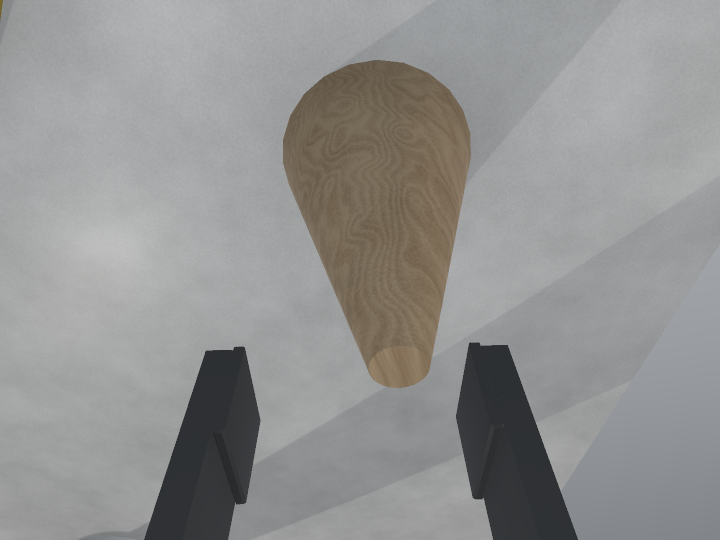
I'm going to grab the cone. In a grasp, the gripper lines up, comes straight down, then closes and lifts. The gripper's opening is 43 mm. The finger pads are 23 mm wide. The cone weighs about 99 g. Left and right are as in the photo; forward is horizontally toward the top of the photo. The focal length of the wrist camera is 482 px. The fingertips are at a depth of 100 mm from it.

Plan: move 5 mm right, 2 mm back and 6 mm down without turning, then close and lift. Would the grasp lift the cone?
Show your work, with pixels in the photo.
Open fingertips: [281, 366] and [477, 363]
Their height above the table: 99 mm
Way in: clear.
The fingers overlap it by 5 mm from their tips.
Width at the pads: 15 mm
Once gripped, the pads press on it about 15° from head-on.
Weight: about 99 g
Center of mass: [381, 199], 0 mm horizontally from the middle of where it's gripped
The pads can hold that.
Answer: Yes
